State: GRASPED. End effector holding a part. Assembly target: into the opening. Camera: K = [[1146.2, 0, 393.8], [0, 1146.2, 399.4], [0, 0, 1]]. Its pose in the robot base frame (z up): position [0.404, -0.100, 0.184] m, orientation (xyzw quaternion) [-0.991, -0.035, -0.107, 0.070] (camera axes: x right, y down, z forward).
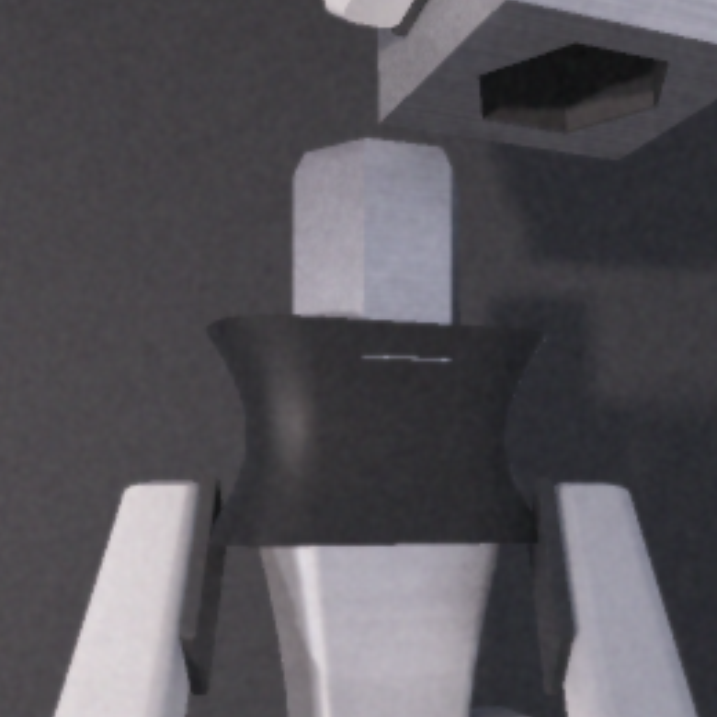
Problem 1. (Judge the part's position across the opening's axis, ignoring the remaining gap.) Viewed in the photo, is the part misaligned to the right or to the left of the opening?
Left
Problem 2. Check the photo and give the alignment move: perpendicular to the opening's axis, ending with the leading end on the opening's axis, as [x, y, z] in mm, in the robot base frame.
[17.2, 1.4, 3.4]
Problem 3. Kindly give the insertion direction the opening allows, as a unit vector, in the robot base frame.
[-0.07, 1.00, -0.04]
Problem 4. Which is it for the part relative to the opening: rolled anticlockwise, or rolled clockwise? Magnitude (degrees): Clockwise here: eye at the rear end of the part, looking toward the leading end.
anticlockwise, 2°
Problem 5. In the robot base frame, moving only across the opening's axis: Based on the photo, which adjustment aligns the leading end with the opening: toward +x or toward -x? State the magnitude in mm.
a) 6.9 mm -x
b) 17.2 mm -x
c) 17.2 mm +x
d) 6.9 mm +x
c
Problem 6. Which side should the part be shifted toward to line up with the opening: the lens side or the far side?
the far side
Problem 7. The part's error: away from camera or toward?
Toward the camera.
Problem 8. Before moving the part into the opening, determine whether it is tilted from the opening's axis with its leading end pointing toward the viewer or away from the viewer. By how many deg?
toward, 5°
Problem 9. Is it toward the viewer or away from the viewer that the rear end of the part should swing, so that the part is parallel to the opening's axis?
toward
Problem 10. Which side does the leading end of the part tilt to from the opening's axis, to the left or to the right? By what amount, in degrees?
right, 2°
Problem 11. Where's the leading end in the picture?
[379, 161]
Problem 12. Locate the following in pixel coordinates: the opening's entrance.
[571, 92]
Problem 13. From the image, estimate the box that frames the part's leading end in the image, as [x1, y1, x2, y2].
[307, 139, 449, 181]
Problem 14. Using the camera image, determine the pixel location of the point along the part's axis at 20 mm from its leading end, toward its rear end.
[378, 383]
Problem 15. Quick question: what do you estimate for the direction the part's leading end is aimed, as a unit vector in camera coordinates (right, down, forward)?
[0.00, -1.00, 0.08]
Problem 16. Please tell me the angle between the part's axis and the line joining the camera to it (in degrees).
74°
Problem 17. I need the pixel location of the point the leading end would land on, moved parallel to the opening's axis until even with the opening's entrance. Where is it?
[377, 94]
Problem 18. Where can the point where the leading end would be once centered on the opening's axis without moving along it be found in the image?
[574, 158]
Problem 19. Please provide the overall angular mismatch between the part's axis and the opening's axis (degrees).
6°
